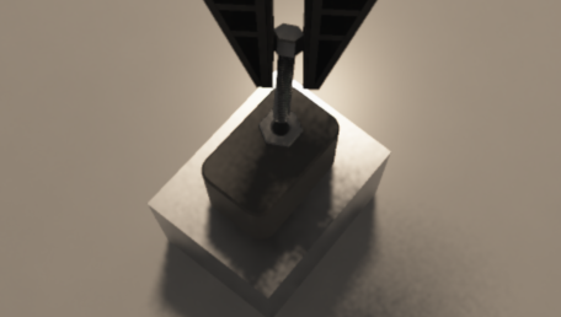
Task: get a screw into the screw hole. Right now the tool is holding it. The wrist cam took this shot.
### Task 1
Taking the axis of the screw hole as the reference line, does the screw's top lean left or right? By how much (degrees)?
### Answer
4.2° right

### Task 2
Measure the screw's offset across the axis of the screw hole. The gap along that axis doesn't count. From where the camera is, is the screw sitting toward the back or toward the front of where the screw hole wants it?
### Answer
front

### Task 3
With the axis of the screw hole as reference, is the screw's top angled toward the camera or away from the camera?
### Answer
away
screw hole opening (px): (280, 126)
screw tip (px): (281, 117)
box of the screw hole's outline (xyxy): [271, 118, 289, 134]
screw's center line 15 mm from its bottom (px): (284, 76)
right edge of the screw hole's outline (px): (289, 126)
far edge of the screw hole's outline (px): (280, 118)
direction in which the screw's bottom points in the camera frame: [-0.17, 0.62, 0.77]

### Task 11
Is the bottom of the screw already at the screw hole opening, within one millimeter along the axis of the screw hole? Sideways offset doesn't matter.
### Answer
no
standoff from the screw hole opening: 10.8 mm
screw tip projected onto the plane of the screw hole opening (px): (281, 133)
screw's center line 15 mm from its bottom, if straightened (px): (280, 91)
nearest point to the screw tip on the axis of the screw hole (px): (280, 110)
